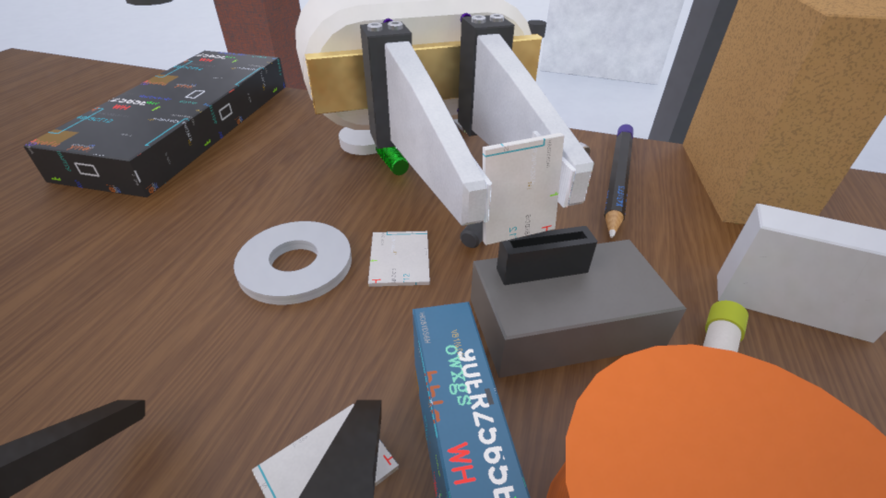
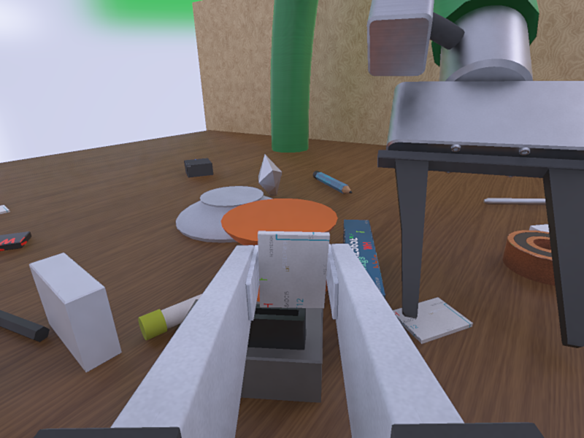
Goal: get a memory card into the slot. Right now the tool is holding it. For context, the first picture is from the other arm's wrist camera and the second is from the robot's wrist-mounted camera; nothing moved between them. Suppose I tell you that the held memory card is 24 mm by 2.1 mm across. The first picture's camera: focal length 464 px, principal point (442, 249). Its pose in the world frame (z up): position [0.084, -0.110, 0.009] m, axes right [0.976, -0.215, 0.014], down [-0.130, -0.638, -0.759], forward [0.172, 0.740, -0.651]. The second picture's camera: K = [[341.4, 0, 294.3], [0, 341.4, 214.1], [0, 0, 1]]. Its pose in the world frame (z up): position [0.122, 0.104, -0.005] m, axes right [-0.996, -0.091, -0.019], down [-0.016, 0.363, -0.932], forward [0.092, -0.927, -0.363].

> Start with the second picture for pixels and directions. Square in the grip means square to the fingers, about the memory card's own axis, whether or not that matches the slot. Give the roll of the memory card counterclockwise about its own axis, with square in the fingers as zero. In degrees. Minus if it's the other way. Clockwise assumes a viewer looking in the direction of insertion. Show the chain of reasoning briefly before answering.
Across its lower end, its midline runs from (260, 305) to (323, 306)
Square in the fingers, that would run from (260, 305) to (323, 306)
So it's rolled about 0°
=> 0

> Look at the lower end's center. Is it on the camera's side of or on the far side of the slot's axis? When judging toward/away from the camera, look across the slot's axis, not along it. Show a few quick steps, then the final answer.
The second picture: lower end at (291, 306), slot at (265, 311)
The first picture: lower end at (519, 235), slot at (548, 239)
Let g be the gap along the axis, d the offset away from the second picture's camera, and s the offset to the right in the second picture
s ≈ 10.2 mm
In the second picture it looks 1.1 mm out along the axis: 0.8 g + 0.6 d - 0.03 s = 1.1
In the first picture it looks -0.6 mm out along the axis: 0.79 g - 0.48 d - 0.39 s = -0.6
Solving: g = 3.1 mm, d = -1.9 mm
=> camera's side

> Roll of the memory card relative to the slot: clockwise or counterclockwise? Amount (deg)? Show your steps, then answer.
Across its lower end, its midline runs from (260, 305) to (323, 306)
Matched to the slot, that would run from (260, 303) to (323, 308)
So it's rolled about 5° counterclockwise
=> counterclockwise, 5 degrees

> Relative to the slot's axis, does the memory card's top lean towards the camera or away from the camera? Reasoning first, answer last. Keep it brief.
Lower end at (291, 306)
30 mm back along its center line: (293, 238)
If it were straight, that would be at (290, 233)
The difference has a component of 3.9 px towards the camera
At about 1.24 px/mm, that's 3.9 / 1.24 = 3.1 mm
Its top leans asin(3.1 / 30) = 6° that way, so its lower end points away from the camera
=> towards

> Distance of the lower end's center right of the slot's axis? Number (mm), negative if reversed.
10.2

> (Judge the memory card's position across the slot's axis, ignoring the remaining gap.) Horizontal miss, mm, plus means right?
10.2 mm

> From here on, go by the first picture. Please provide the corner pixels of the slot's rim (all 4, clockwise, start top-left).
(509, 240), (582, 231), (587, 238), (513, 248)

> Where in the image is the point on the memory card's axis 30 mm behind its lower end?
(523, 147)

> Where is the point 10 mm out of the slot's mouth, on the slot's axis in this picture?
(553, 214)

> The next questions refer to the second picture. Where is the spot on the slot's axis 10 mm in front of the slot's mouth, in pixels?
(263, 289)

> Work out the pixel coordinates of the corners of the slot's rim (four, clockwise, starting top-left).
(233, 307), (299, 309), (298, 316), (231, 313)

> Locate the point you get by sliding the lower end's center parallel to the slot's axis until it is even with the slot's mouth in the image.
(292, 313)

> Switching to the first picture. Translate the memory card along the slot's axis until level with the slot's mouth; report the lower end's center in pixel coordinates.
(518, 243)

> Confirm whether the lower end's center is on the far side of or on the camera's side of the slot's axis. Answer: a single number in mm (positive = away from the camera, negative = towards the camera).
-4.6

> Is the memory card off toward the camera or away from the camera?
toward the camera
